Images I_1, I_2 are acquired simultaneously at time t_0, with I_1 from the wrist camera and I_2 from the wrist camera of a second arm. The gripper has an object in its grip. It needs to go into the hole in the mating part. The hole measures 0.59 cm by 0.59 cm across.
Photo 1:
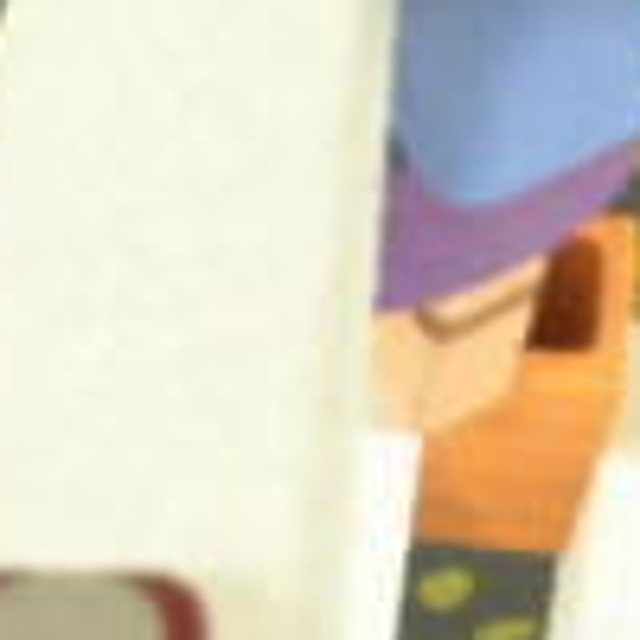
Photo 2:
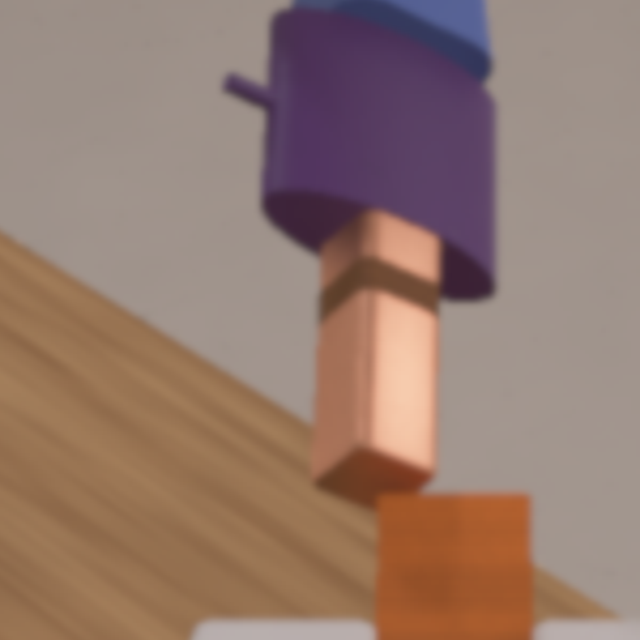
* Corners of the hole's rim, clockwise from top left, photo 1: (480, 223), (607, 238), (598, 359), (468, 344)

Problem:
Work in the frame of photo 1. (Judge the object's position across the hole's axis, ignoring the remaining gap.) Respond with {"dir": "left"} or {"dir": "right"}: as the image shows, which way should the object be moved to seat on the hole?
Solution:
{"dir": "right"}

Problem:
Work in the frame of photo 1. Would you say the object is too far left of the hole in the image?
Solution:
Yes
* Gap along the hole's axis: 0.4 mm
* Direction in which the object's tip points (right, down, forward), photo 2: [-0.01, 0.87, -0.49]
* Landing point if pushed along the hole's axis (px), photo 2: (373, 487)
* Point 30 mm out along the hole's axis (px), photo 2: (454, 93)
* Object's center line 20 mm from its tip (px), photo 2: (382, 191)

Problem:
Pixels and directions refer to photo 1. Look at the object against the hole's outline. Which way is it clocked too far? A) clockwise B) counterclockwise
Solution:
B

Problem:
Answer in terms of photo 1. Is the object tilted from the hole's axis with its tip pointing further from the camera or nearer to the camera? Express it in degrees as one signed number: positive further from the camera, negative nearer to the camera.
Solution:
-3
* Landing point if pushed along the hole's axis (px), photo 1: (431, 371)
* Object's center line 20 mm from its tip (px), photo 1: (482, 168)
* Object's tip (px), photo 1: (432, 367)
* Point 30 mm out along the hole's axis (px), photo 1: (620, 3)
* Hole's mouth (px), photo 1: (538, 291)

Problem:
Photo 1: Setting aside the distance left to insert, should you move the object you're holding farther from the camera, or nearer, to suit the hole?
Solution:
Farther

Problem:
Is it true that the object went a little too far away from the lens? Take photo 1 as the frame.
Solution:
No
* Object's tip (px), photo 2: (373, 480)
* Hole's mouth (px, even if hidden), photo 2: (454, 525)

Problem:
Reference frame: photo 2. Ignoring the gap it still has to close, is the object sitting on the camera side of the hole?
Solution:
Yes
